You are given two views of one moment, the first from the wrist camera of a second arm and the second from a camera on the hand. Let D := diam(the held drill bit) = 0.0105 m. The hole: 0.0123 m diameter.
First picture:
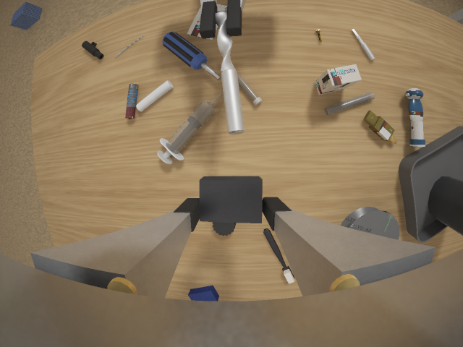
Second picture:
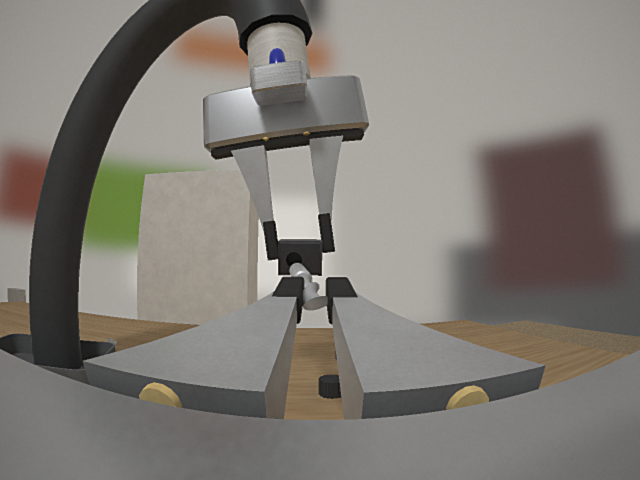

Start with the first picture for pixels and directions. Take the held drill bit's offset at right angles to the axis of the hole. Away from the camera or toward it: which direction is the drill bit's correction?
Toward the camera.

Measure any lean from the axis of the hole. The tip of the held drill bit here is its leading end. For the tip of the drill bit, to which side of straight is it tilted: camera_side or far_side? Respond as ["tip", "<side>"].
["tip", "far_side"]

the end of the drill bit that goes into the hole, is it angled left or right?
right

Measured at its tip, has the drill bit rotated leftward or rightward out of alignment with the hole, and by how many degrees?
Rightward, 6.7°

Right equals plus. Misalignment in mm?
-3.1 mm

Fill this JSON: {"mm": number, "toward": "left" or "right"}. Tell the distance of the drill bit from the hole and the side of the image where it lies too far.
{"mm": 3.1, "toward": "left"}

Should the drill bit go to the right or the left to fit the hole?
It should go to the right.
